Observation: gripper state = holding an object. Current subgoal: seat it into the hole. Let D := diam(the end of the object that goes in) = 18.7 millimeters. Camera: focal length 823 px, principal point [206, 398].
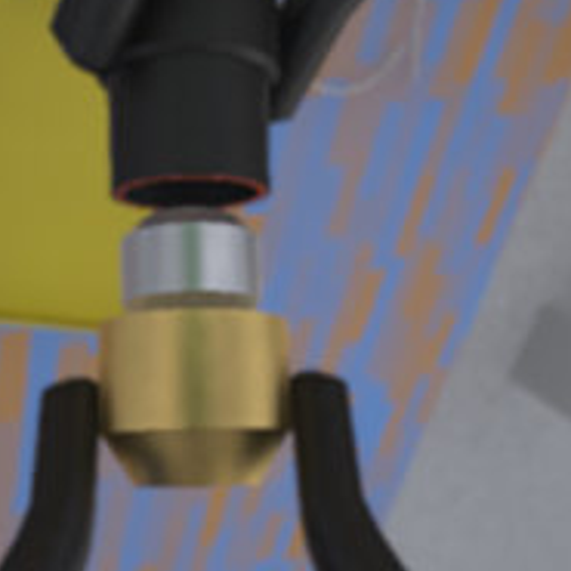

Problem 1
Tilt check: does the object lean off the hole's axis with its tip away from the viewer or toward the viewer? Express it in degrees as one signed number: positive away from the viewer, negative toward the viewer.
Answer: 4.9
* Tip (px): [189, 222]
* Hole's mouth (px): [190, 194]
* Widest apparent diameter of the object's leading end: 97 px
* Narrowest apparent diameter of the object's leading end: 28 px
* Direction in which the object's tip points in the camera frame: [-0.03, -1.00, 0.07]
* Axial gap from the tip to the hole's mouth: 4.4 mm
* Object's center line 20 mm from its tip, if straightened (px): [193, 371]
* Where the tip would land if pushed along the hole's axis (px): [188, 188]
